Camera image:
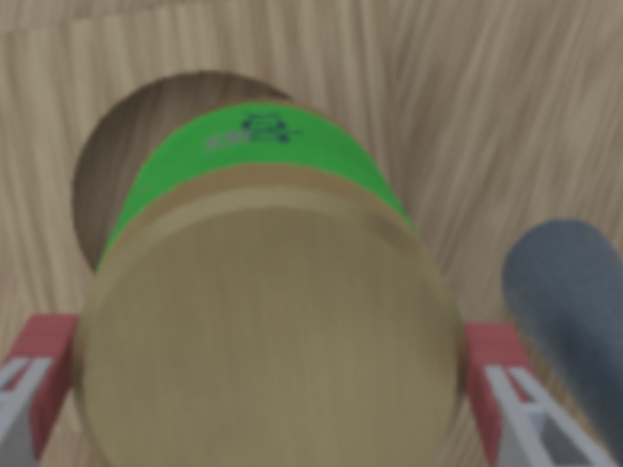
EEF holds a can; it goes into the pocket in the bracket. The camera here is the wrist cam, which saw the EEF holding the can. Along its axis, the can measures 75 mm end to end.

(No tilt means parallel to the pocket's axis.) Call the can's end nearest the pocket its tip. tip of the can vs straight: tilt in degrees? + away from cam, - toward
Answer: +3°
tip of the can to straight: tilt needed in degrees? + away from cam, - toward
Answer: -3°
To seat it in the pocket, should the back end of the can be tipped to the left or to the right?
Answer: left
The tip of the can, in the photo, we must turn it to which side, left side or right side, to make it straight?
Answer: right
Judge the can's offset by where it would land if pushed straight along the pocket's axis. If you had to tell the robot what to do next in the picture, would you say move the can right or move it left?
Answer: I'd say move it left.
